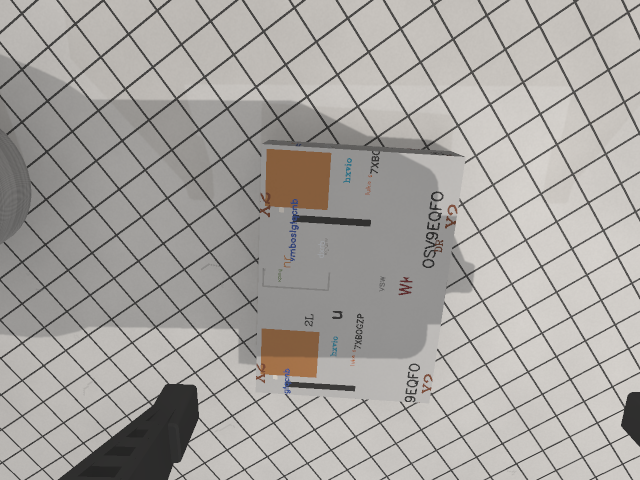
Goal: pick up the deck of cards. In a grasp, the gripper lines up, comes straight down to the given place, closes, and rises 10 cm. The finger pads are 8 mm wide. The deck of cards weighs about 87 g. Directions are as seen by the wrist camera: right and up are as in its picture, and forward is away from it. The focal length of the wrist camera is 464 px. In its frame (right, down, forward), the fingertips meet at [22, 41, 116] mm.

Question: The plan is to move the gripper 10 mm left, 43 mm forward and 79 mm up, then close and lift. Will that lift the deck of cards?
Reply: No.

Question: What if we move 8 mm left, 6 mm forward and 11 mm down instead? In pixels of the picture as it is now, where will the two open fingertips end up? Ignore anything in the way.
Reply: [174, 436] and [577, 444]
